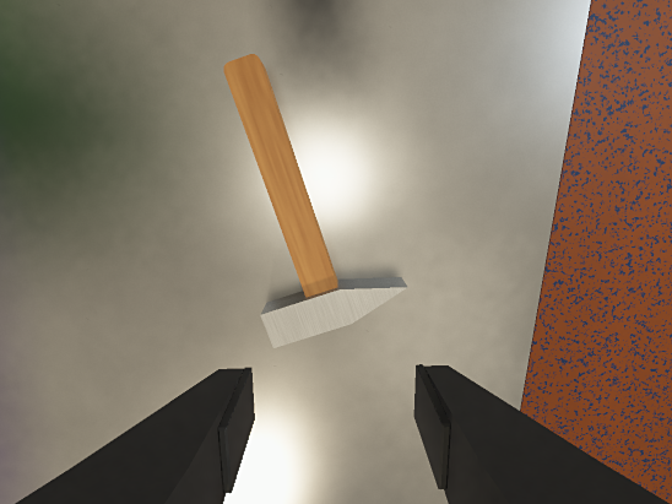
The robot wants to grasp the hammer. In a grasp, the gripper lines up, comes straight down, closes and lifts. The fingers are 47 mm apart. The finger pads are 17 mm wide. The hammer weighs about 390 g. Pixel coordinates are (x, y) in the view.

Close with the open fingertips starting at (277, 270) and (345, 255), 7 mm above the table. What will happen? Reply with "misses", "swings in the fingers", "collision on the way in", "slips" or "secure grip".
secure grip
